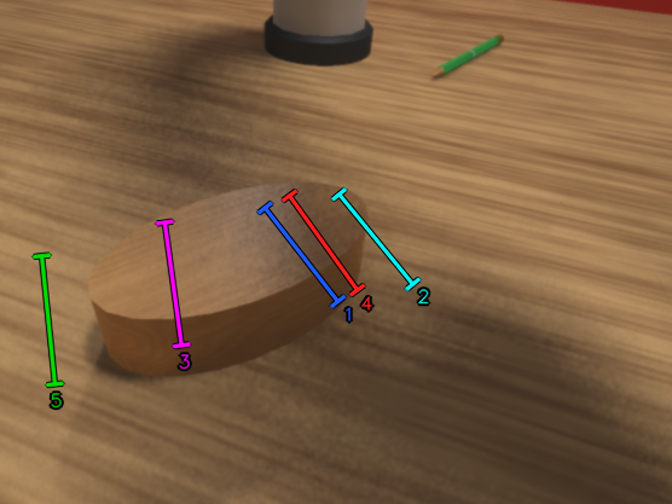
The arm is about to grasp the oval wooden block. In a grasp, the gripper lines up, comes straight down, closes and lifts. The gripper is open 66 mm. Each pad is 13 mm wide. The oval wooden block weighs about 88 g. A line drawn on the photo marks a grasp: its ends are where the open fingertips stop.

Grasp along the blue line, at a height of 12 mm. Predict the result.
It's held firmly, and lifts cleanly.
